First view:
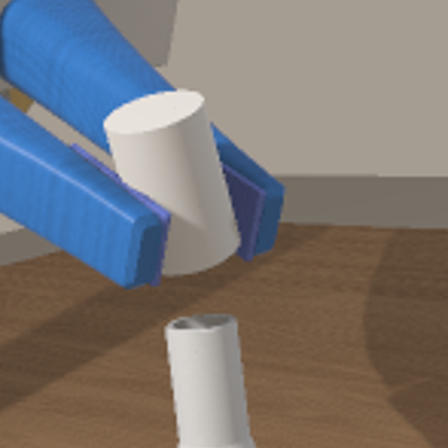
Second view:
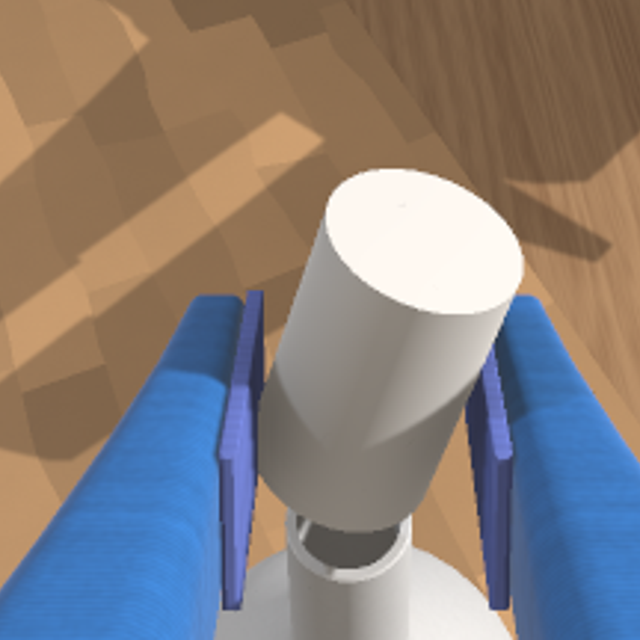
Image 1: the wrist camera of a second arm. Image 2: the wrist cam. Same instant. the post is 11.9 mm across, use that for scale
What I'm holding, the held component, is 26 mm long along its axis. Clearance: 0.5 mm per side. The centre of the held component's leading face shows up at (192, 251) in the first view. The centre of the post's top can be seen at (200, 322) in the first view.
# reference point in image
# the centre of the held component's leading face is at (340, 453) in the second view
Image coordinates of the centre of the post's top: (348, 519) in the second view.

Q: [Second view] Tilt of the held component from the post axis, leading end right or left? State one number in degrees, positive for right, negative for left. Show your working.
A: Leading end at (340, 453)
20 mm back along its center line: (405, 288)
If it were straight, that would be at (337, 306)
The difference has a component of 68.4 px right
At about 12.42 px/mm, that's 68.4 / 12.42 = 5.5 mm
Its back end leans asin(5.5 / 20) = 16° that way, so its leading end points left
Answer: -16
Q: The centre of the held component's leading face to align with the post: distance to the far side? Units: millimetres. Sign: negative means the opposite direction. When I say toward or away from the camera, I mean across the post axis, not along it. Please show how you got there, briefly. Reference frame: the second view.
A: The second view: leading end at (340, 453), post at (348, 519)
The first view: leading end at (192, 251), post at (200, 322)
Let g be the gap along the axis, d the offset away from the second view's camera, and s the offset to the right in the second view
s ≈ -0.7 mm
In the second view it looks 5.4 mm out along the axis: 0.52 g + 0.86 d = 5.4
In the first view it looks 11.7 mm out along the axis: 0.98 g - 0.17 d - 0.14 s = 11.7
Solving: g = 11.7 mm, d = -0.8 mm
Answer: 0.8
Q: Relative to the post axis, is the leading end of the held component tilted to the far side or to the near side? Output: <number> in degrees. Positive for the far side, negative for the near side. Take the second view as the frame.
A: -7
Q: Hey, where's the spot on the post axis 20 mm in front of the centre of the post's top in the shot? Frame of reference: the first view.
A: (186, 204)
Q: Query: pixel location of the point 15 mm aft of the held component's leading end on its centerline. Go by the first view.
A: (170, 171)
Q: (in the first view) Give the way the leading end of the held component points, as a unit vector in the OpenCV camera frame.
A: [0.26, 0.89, 0.38]
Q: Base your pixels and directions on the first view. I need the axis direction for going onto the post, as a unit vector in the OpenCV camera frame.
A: [0.12, 0.98, 0.13]
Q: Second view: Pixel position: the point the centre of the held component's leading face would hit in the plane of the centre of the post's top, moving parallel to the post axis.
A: (341, 527)
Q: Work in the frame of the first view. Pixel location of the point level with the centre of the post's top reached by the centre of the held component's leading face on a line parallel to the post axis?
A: (200, 321)
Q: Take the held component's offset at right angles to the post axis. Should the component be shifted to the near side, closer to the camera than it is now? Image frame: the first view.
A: Yes
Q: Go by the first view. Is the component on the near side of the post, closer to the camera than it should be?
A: No
